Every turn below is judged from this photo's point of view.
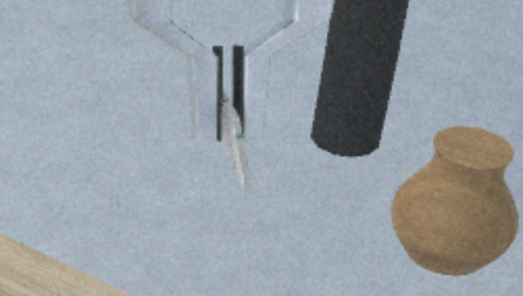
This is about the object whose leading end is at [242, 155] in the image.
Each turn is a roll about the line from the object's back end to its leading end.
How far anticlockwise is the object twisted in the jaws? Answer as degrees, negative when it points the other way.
14

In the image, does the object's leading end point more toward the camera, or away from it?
toward

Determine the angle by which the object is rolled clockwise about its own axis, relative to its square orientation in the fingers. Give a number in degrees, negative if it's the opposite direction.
-14
